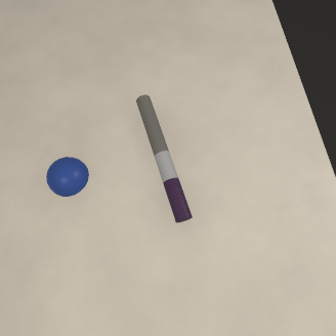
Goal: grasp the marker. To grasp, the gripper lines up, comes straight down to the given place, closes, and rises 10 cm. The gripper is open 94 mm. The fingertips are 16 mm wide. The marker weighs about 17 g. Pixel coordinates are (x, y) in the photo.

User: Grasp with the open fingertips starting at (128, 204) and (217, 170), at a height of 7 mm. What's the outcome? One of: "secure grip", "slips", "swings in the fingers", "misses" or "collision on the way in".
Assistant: secure grip
